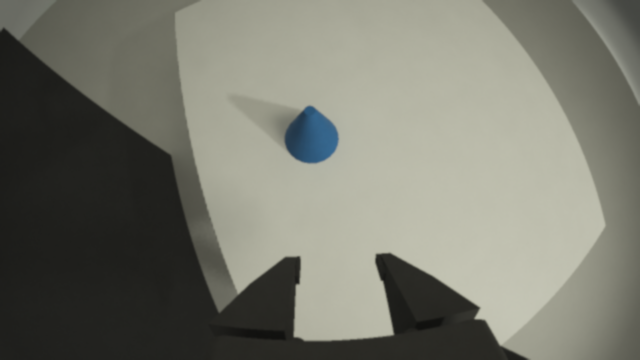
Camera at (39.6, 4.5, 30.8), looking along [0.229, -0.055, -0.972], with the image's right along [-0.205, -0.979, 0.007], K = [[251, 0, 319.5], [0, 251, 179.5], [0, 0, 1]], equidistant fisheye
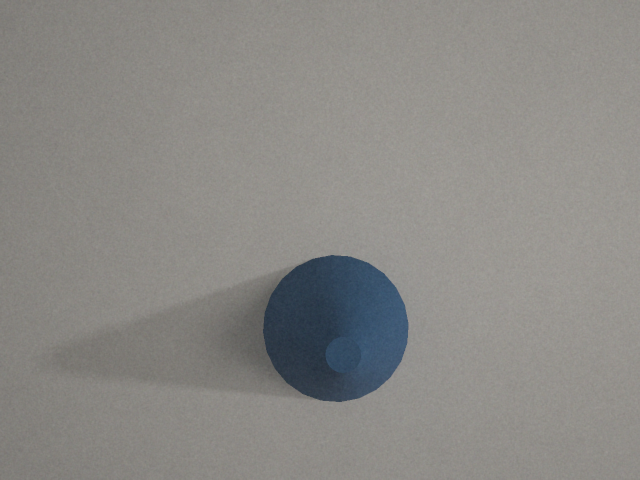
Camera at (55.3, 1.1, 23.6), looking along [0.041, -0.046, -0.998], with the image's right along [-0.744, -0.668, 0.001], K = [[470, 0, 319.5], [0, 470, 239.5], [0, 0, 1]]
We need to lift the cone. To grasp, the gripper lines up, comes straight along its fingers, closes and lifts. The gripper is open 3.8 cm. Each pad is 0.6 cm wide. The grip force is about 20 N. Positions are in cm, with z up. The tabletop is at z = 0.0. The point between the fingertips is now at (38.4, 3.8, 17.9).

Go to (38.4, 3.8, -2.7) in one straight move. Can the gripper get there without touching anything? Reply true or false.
false
